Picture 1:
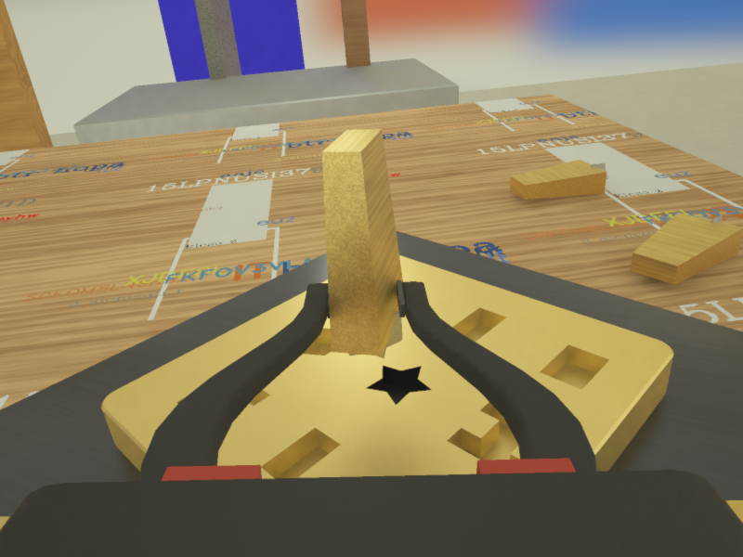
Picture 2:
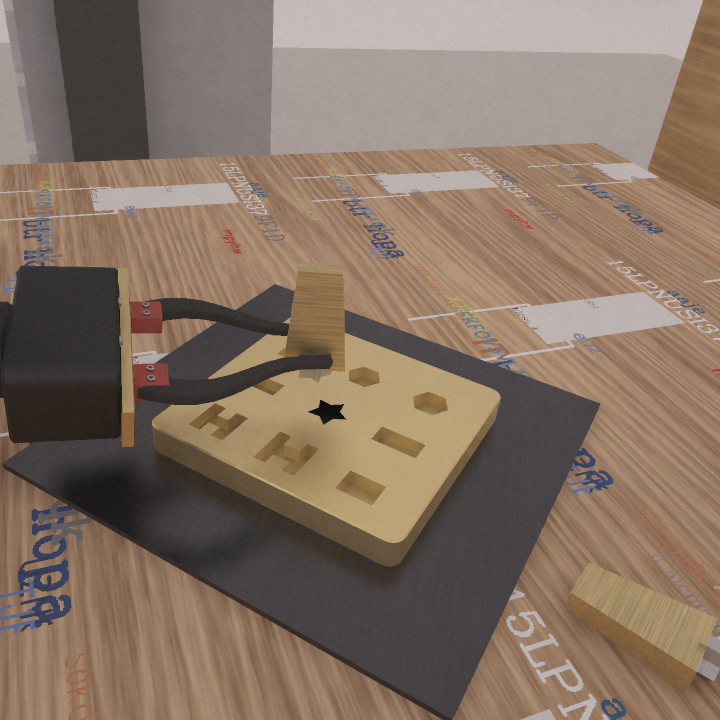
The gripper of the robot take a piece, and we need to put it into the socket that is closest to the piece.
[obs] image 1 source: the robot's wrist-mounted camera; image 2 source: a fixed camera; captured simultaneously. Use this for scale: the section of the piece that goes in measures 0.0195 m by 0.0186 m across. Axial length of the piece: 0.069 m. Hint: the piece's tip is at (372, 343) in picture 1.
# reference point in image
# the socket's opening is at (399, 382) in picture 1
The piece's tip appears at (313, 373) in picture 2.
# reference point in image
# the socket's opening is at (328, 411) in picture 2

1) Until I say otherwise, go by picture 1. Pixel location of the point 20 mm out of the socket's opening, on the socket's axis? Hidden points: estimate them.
(396, 337)
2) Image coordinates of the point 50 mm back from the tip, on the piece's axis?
(359, 204)
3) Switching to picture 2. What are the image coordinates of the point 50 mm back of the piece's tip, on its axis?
(318, 299)
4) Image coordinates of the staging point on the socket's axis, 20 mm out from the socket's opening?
(330, 385)
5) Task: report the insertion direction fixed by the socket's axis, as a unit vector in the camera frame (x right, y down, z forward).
[-0.09, 0.82, 0.56]
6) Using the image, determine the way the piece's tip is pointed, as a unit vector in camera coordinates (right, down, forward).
[-0.09, 0.82, 0.56]
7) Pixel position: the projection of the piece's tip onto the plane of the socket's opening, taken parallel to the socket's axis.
(311, 404)
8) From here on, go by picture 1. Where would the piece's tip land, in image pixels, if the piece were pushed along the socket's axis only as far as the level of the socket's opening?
(377, 399)
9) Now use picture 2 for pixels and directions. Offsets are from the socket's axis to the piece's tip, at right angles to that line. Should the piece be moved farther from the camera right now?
No
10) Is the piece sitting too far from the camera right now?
Yes
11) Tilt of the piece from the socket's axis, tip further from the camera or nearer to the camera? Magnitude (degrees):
0°
